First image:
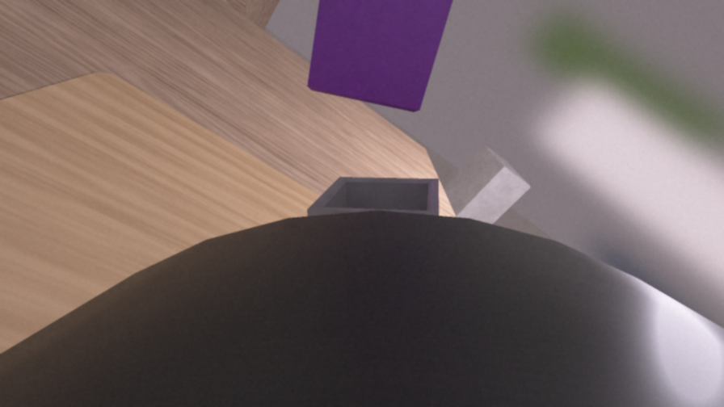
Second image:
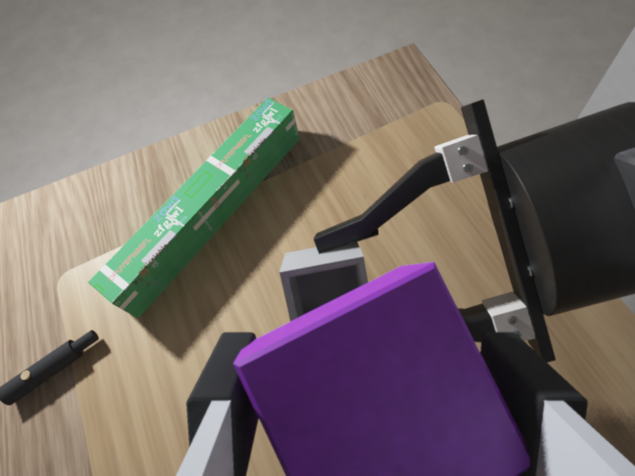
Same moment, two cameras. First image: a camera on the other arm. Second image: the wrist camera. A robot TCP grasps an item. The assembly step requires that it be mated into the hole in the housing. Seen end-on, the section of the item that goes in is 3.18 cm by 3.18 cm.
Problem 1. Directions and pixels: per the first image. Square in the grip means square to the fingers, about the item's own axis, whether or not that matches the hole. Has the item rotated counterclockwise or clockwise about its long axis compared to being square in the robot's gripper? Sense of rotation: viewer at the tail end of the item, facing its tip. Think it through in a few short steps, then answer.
Across its tip, its midline runs from (315, 79) to (406, 99)
Square in the fingers, that would run from (321, 76) to (404, 103)
So it's rolled about 26° counterclockwise
Final answer: Counterclockwise
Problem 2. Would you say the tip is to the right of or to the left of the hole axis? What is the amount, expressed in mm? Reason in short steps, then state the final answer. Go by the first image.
Tip at (361, 89), hole at (380, 192)
Gap along the axis ≈ 33.8 mm
Pushed straight in, it lands at (364, 192)
Its miss has a component of 15.5 px left
Scale that way ≈ 2.91 px/mm
Offset = 15.5 / 2.91 = 5.3 mm
Final answer: 5.3 mm left
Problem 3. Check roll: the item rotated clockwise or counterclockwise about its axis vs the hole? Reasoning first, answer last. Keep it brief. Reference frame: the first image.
Across its tip, its midline runs from (315, 79) to (406, 99)
Matched to the hole, that would run from (317, 77) to (406, 101)
So it's rolled about 14° counterclockwise
Final answer: Counterclockwise
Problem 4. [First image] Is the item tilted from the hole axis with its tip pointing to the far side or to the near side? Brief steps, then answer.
If it were straight, the item would be seen about 89° from end-on
It's seen about 78° from end-on
Its tail end leans 89 - 78 = 11° to the near side, so its tip points to the far side
Final answer: Far side
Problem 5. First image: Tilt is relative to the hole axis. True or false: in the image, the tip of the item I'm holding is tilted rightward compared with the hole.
False
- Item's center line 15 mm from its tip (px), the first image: (372, 38)
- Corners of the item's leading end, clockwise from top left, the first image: (318, 70), (400, 88), (413, 112), (311, 90)
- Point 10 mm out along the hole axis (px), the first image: (379, 163)
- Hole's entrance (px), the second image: (329, 304)
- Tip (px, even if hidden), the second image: (334, 347)
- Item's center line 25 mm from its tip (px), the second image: (343, 358)
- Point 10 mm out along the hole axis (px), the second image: (329, 312)
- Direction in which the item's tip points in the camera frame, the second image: [-0.08, 0.10, 0.99]
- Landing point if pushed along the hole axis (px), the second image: (332, 314)
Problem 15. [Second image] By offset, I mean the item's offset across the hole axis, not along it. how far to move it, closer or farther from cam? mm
closer, 5.3 mm
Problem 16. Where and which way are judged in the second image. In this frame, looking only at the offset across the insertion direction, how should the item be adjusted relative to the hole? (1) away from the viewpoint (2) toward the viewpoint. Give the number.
2
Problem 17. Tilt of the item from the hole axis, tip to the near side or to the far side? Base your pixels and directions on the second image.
Far side
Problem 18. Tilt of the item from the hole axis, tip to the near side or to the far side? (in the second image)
Far side
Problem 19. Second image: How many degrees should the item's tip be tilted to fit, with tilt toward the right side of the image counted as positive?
6°
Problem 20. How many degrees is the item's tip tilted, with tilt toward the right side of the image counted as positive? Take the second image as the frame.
-6°
